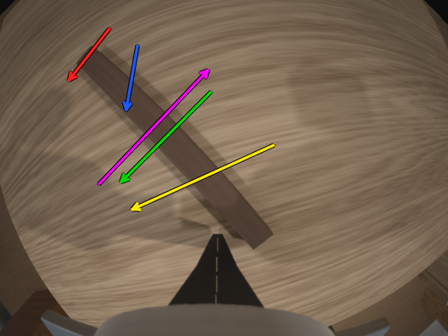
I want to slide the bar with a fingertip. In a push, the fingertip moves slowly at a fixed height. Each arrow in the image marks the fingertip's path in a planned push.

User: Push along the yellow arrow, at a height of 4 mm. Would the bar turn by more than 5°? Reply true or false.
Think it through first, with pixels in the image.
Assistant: The push goes from (273, 145) to (132, 209).
In the image, it goes mostly left.
The center of mass is at (162, 129).
The push's line passes below the center of mass.
Pushing left, below the center of mass, turns it clockwise.
Answer: true
